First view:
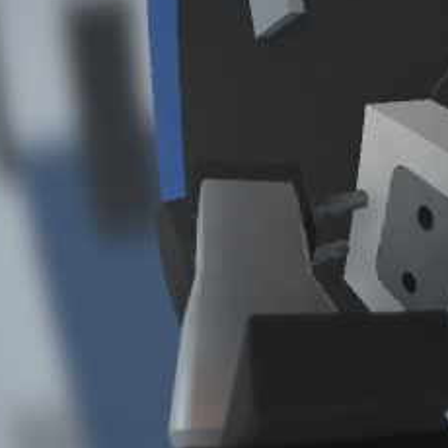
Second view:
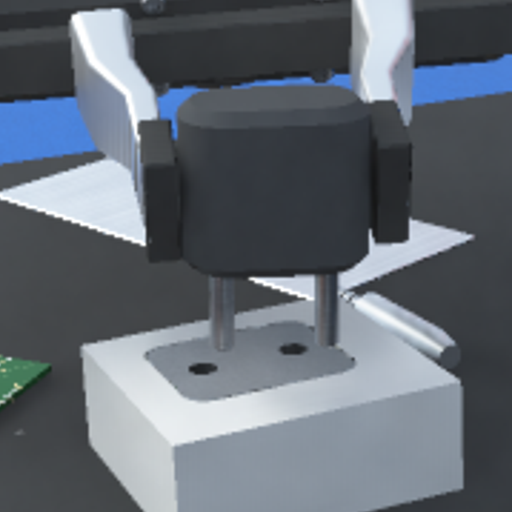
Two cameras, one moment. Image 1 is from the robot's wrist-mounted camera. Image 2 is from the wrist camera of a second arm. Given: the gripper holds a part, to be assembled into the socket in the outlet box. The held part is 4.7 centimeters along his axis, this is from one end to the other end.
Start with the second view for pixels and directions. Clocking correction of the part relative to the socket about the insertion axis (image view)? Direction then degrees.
CCW 18 deg
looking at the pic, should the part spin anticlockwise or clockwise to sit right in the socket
anticlockwise
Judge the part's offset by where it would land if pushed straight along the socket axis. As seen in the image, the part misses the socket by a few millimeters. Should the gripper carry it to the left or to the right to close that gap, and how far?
To the left, 5.0 mm
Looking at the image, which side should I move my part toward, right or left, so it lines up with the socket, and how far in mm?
Left, 5.0 mm
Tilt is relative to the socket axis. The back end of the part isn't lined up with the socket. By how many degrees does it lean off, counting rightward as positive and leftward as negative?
+2°
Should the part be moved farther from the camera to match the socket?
Yes
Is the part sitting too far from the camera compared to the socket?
No
